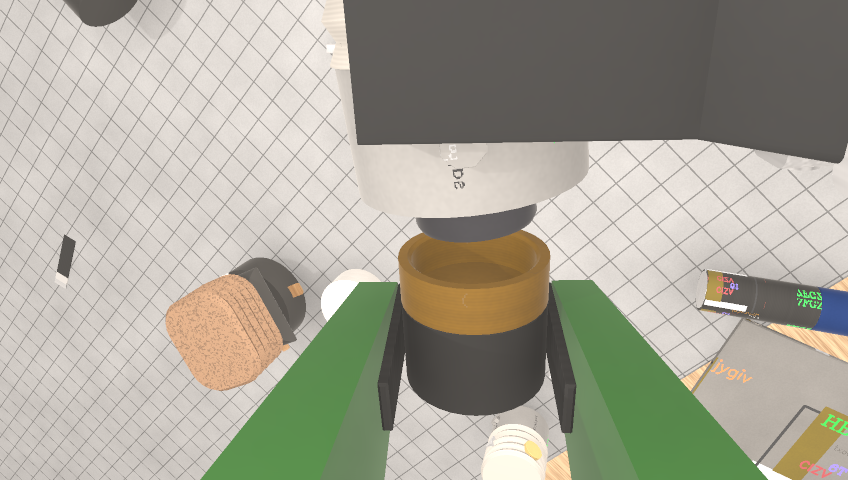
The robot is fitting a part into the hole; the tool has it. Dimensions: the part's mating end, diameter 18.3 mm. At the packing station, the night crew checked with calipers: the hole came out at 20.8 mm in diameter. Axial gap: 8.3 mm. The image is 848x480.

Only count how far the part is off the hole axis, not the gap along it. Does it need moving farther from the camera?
Yes.

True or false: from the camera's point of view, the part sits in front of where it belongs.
True

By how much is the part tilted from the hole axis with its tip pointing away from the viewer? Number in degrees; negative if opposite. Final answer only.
0

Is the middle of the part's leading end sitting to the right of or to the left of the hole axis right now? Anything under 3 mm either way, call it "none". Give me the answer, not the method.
none

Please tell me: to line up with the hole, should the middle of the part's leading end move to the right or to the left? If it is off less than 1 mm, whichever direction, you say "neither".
neither

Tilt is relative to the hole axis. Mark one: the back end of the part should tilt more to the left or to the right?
right

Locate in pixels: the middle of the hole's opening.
(473, 252)

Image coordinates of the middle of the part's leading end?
(476, 218)

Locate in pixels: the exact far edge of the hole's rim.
(473, 227)

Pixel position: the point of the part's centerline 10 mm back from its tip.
(469, 154)

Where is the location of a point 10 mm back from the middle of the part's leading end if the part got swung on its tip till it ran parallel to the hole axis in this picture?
(475, 154)
